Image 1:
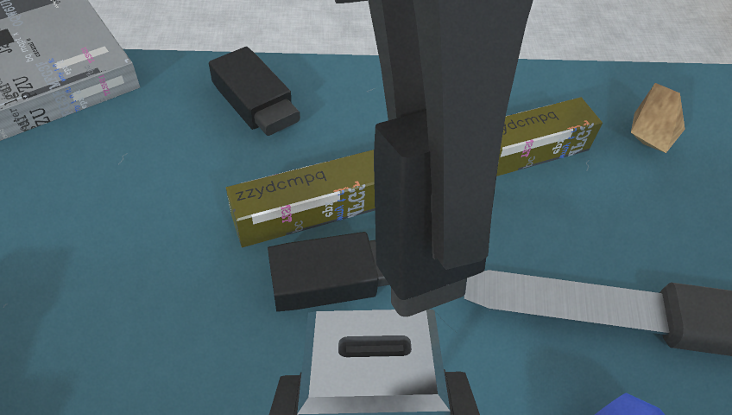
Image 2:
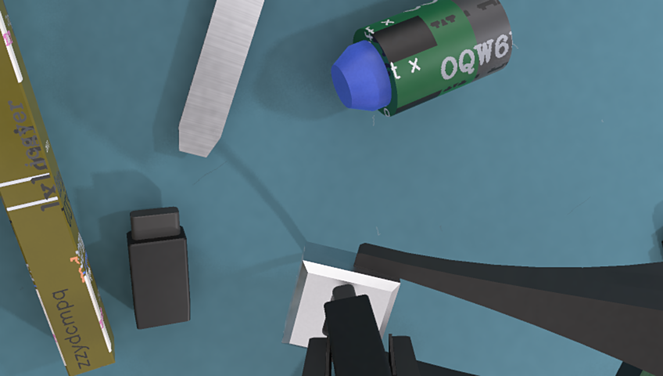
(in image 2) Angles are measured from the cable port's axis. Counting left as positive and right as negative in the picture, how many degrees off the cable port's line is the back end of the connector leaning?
-7°

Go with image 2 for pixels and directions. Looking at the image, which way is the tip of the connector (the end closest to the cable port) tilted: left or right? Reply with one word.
left

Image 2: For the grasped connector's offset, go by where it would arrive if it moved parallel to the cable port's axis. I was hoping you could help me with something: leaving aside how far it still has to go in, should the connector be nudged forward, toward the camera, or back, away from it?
back

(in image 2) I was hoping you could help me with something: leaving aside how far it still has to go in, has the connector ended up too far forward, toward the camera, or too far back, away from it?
forward

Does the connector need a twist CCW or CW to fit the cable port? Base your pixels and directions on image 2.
It needs a 23° twist CW.

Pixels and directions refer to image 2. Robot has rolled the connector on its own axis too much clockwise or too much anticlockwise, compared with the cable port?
anticlockwise

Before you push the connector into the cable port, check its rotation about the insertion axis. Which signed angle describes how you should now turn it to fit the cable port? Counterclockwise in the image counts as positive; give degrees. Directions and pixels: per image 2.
-23°

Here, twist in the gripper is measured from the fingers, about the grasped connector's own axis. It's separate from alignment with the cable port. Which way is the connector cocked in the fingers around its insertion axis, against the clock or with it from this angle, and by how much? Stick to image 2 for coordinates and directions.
Against the clock, 7°

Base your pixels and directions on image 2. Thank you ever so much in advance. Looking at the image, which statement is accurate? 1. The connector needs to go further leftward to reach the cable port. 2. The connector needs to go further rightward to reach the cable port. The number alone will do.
1

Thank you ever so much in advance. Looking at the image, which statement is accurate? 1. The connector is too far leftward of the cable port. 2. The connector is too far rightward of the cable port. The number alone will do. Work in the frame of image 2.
2

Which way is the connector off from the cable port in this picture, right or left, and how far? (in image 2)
Right, 2.8 mm

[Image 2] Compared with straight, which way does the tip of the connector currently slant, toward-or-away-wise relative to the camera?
Toward the camera
